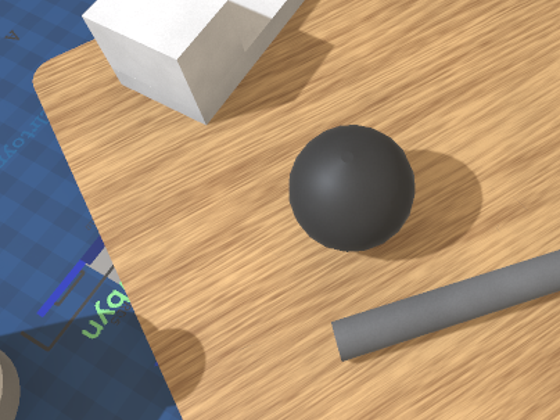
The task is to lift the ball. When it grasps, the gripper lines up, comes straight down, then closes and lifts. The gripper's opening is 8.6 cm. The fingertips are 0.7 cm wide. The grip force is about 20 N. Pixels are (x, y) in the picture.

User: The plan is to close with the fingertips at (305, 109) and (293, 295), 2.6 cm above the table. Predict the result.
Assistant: A finger catches its edge, and pushes it aside.
